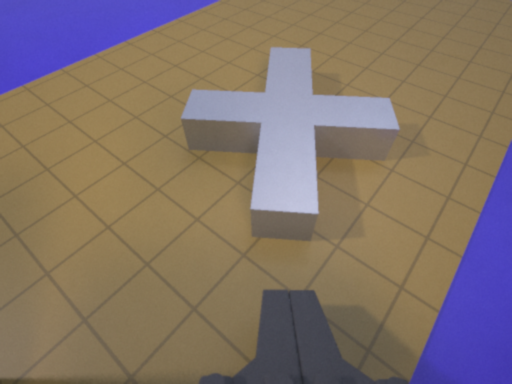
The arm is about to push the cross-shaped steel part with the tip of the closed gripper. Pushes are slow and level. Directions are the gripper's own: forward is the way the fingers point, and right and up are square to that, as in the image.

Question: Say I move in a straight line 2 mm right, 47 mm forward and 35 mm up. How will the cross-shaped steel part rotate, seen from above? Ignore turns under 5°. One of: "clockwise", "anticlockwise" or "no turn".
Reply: no turn

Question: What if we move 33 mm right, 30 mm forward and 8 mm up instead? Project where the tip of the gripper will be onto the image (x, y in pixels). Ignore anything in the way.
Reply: [356, 255]

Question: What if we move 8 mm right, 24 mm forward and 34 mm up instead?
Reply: [304, 203]
